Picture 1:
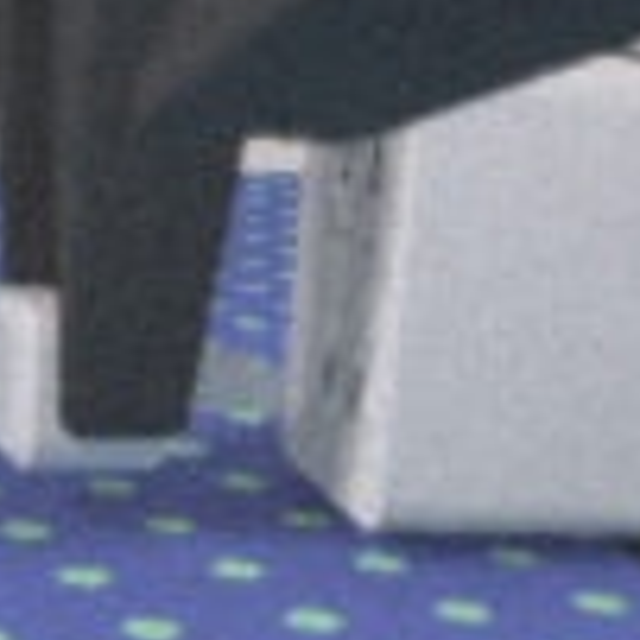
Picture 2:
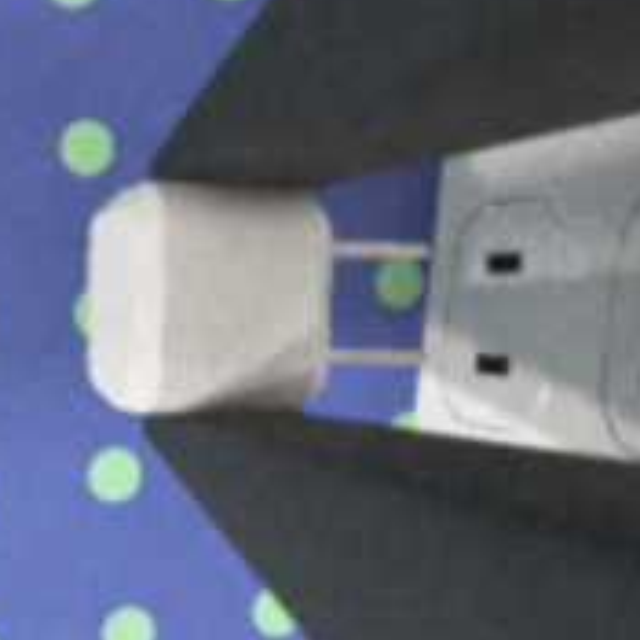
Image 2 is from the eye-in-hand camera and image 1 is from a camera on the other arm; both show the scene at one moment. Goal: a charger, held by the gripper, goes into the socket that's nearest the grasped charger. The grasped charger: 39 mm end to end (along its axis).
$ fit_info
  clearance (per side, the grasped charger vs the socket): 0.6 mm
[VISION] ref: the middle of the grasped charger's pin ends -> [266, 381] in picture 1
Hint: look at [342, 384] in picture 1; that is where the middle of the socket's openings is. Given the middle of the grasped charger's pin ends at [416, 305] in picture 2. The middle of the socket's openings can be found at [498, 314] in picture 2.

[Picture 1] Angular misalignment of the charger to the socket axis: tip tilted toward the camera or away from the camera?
away
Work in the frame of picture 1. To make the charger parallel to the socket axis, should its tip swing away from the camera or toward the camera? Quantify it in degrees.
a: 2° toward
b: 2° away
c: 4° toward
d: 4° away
c
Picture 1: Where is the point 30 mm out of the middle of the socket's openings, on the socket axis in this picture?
[136, 377]
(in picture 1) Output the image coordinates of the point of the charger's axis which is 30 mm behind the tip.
[59, 377]
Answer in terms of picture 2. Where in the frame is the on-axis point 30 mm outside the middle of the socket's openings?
[274, 289]
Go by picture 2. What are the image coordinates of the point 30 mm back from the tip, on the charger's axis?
[184, 299]
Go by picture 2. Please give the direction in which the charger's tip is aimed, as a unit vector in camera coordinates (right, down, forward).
[0.98, 0.01, 0.20]
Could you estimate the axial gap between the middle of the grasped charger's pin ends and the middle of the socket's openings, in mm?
11.3 mm
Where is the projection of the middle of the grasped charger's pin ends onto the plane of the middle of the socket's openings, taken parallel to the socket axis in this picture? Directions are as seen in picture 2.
[498, 314]
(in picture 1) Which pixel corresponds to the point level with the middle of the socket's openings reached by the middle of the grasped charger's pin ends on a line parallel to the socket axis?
[342, 384]
